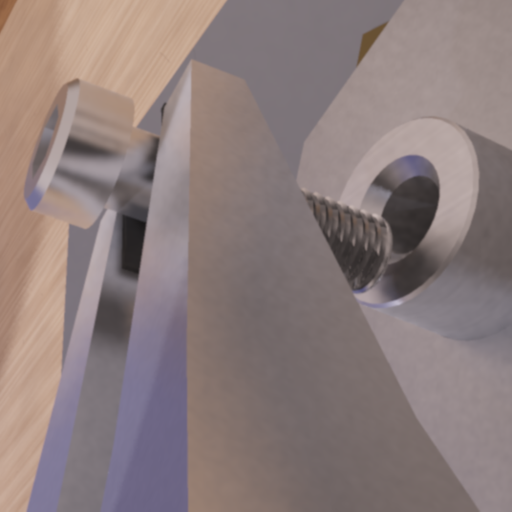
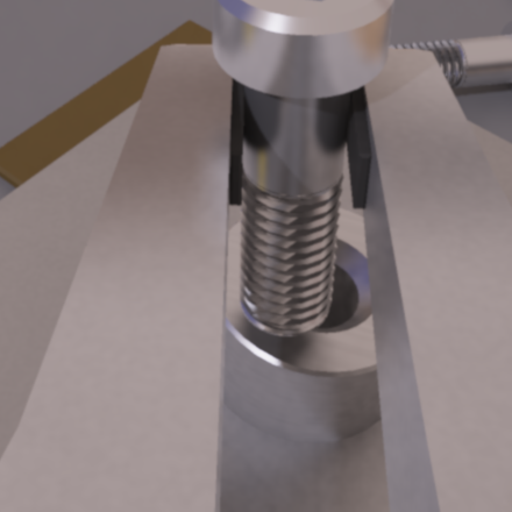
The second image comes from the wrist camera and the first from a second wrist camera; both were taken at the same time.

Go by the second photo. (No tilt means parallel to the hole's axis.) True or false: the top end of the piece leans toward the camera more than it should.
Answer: False

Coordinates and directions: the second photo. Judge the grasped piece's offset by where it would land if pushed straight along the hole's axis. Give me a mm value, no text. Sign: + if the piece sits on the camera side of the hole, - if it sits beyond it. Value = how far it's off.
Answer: 6.3

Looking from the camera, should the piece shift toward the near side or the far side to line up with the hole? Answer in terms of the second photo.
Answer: Far side

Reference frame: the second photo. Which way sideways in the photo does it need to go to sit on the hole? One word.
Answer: right

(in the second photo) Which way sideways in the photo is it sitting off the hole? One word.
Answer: left

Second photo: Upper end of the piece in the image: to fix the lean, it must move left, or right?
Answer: right

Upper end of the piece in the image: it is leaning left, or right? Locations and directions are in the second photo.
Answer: left

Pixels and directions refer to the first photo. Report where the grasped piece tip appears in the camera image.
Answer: (368, 255)

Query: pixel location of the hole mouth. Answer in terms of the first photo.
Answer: (395, 209)

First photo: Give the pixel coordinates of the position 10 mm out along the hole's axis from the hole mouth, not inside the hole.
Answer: (329, 180)

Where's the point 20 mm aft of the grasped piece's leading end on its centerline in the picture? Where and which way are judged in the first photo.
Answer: (217, 202)

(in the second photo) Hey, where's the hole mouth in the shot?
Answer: (317, 280)

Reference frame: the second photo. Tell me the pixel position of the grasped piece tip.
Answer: (284, 302)

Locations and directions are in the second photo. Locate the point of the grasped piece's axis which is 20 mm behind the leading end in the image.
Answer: (292, 162)

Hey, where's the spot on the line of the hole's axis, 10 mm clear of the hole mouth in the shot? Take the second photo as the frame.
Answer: (331, 221)

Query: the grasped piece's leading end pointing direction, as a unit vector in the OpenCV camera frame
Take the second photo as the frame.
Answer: [0.01, 0.81, 0.59]

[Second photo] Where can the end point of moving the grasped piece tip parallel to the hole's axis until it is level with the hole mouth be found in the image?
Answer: (281, 317)

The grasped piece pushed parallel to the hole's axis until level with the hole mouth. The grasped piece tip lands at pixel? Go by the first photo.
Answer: (386, 263)
